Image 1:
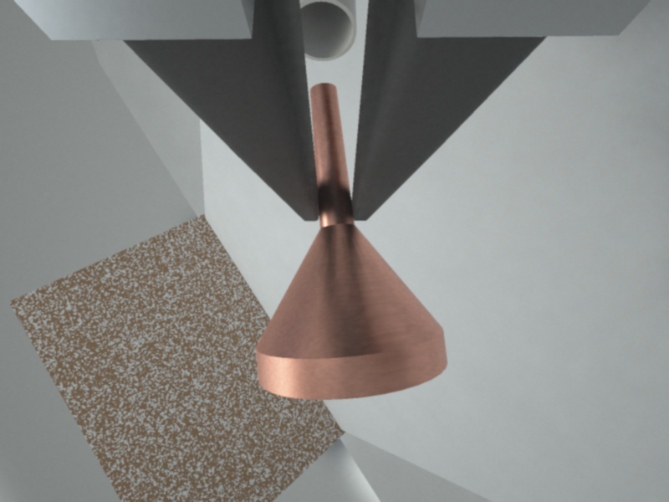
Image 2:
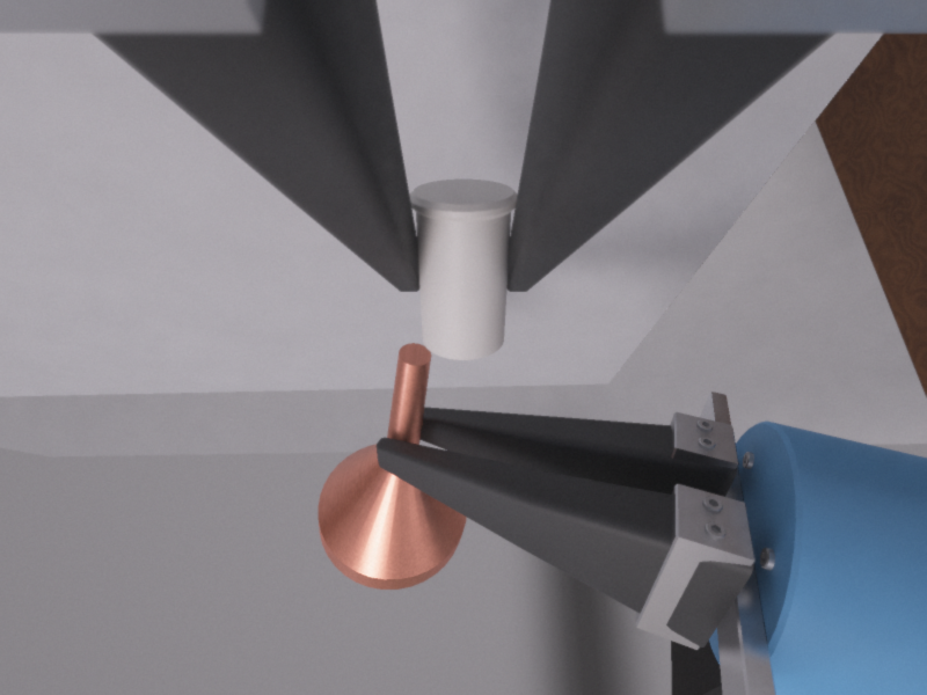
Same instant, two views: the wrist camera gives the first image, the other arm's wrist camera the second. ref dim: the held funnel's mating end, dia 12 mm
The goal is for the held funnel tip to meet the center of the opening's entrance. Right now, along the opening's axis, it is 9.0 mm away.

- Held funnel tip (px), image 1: [323, 90]
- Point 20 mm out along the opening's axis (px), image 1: [321, 82]
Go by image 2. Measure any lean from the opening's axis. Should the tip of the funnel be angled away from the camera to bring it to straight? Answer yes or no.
yes
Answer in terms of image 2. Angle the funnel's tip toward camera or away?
away
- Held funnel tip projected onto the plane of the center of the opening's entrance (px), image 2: [413, 327]
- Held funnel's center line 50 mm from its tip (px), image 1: [337, 228]
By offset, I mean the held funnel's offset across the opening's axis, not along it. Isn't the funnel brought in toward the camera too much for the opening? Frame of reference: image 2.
No
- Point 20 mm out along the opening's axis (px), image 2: [463, 394]
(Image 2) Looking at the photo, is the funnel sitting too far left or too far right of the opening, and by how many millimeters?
Too far left, 13.8 mm
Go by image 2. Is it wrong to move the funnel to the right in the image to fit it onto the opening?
No
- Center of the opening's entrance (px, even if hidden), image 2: [463, 337]
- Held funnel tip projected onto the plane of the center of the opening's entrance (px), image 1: [323, 70]
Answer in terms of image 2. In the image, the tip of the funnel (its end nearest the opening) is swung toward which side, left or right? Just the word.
right
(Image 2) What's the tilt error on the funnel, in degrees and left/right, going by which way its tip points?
9° right
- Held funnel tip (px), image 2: [415, 354]
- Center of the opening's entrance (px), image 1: [322, 32]
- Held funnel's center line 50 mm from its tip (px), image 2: [401, 452]
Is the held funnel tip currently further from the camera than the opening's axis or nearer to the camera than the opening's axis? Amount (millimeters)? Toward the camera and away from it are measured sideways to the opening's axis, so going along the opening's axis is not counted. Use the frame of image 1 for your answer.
Further, 15.1 mm
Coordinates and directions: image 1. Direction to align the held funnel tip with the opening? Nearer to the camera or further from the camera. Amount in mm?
Nearer, 15.1 mm
